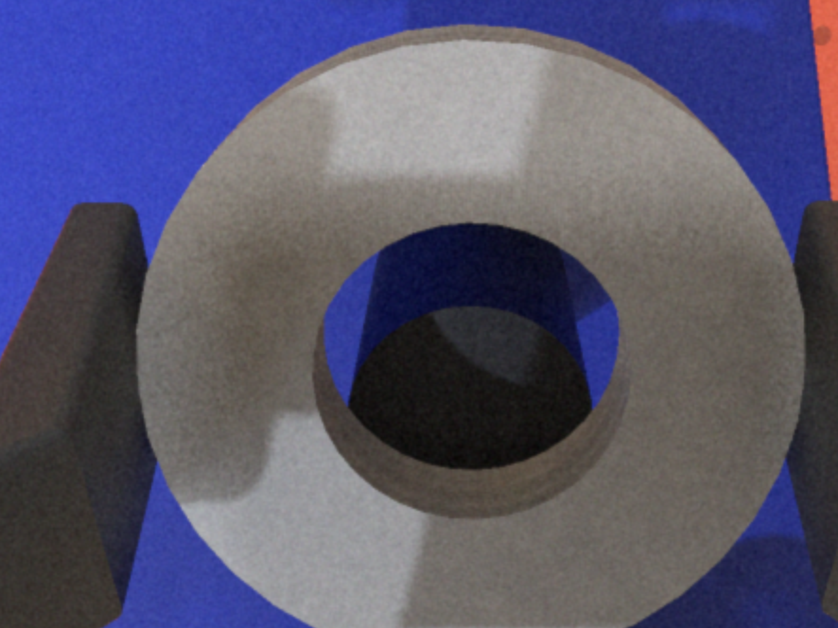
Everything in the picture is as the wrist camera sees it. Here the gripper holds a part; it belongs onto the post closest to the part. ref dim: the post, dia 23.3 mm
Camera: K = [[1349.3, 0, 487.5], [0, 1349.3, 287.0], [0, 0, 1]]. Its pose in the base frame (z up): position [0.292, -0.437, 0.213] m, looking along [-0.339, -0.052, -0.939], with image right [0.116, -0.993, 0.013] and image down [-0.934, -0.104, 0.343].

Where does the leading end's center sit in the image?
(471, 336)

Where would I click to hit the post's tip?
(470, 421)

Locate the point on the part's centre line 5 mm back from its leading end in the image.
(471, 356)

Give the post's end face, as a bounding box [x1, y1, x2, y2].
[347, 306, 592, 528]

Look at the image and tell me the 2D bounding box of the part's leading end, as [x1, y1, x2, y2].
[163, 25, 779, 605]

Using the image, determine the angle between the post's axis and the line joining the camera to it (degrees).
26°

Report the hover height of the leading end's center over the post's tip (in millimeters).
2 mm

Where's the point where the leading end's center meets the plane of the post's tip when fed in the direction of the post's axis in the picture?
(471, 326)

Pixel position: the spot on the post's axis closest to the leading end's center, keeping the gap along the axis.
(470, 432)

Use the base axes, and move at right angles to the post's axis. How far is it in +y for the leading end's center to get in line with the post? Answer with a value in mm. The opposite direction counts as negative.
-1

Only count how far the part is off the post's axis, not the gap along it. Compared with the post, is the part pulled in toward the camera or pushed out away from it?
Pulled in

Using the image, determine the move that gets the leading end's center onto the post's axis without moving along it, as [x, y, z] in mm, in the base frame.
[-9.6, -0.9, 0.0]

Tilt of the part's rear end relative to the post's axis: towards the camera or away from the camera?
Towards

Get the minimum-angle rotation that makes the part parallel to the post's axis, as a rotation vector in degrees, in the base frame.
[0, -2, 0]

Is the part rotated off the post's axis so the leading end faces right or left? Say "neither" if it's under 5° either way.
neither
